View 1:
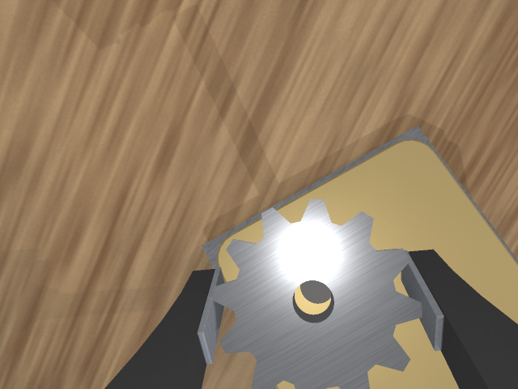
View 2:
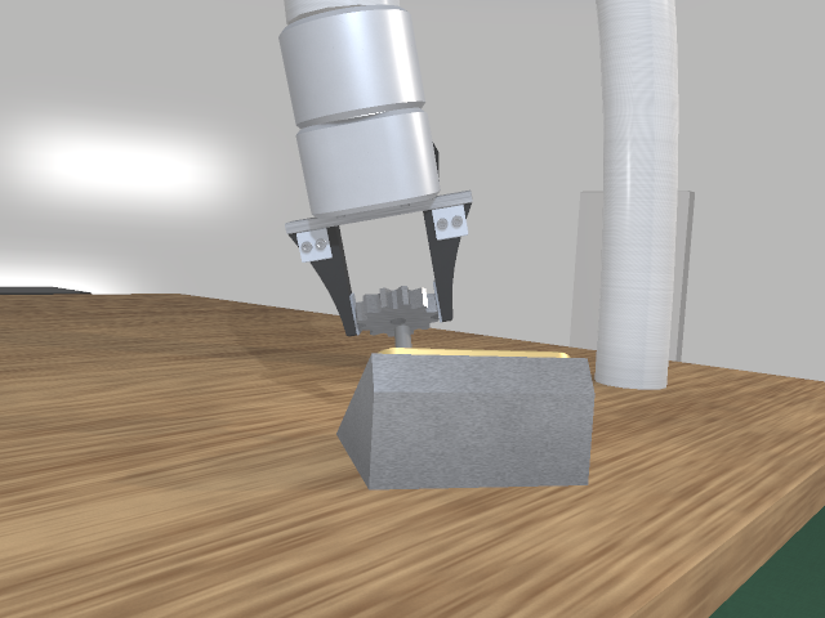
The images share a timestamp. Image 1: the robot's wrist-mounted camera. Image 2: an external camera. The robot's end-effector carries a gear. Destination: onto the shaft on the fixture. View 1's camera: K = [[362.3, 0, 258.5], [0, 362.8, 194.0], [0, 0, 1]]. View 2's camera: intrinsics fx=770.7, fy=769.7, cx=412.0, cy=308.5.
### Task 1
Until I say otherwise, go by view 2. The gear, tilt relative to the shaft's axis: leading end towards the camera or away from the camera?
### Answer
Away

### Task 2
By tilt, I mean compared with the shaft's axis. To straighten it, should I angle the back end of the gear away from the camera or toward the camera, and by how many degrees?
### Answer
Away from the camera, 5 degrees

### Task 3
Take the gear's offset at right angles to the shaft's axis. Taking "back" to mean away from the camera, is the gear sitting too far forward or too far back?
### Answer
too far forward

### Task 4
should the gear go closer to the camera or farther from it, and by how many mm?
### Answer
farther from the camera, 2.0 mm
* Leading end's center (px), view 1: (312, 295)
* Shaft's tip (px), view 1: (317, 286)
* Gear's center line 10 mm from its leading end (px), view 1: (313, 300)
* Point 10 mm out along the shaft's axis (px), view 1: (317, 286)
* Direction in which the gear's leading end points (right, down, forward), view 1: [0.14, 0.16, 0.98]
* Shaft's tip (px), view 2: (402, 328)
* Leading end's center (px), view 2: (398, 321)
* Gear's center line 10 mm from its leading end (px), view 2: (396, 304)
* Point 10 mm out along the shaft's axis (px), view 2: (400, 313)
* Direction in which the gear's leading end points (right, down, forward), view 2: [0.10, 0.91, -0.39]
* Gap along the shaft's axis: 3.9 mm
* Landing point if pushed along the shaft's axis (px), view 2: (398, 327)
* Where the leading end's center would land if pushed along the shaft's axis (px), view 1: (312, 295)

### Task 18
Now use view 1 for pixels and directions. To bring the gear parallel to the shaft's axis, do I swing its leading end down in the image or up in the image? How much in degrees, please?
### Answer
Down, 5 degrees

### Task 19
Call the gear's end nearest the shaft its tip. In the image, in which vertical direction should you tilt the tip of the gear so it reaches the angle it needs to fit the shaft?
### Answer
Down
